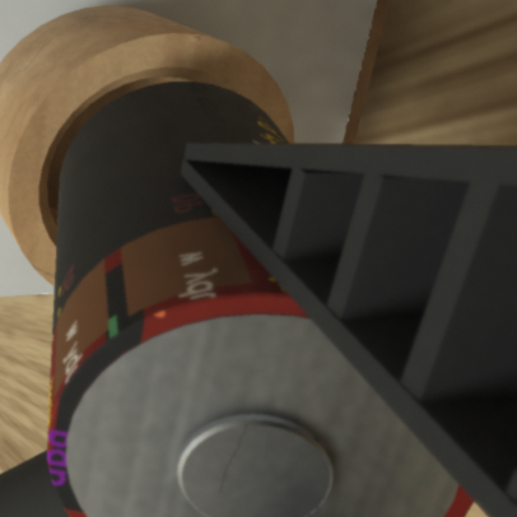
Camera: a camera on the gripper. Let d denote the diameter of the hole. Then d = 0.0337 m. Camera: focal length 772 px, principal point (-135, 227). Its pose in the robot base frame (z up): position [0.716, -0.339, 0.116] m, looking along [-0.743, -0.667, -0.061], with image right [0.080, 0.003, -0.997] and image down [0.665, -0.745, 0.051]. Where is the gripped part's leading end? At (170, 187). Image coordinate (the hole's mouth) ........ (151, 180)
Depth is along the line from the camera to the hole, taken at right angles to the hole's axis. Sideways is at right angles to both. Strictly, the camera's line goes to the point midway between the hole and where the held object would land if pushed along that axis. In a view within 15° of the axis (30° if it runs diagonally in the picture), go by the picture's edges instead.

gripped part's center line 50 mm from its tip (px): (227, 387)
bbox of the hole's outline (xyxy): [51, 80, 251, 271]
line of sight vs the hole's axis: 32°
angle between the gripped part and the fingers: 14°
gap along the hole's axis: 9.5 mm
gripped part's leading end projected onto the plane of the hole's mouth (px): (145, 165)
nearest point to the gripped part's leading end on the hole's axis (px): (177, 203)
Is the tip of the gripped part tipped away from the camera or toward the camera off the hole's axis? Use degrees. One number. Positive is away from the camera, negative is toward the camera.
13
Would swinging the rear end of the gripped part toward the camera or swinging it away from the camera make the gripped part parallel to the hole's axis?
away
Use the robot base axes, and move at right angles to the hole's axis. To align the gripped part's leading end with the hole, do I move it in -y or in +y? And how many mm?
-y, 2.6 mm
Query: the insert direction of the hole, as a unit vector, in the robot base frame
[-0.95, -0.30, 0.00]
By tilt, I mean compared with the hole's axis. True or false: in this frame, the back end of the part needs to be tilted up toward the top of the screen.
True
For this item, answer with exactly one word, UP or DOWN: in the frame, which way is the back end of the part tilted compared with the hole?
DOWN
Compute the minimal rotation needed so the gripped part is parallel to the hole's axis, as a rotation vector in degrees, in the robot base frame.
[-5, 17, 1]
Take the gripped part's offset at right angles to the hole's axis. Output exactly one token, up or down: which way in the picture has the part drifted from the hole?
up
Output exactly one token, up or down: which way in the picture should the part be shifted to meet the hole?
down
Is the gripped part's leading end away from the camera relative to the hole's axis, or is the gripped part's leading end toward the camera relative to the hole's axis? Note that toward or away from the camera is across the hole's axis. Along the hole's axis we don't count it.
toward
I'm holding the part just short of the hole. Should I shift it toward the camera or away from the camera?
I should shift it away from the camera.
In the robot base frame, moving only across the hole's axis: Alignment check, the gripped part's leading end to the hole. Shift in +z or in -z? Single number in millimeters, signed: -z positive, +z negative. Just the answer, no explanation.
1.4
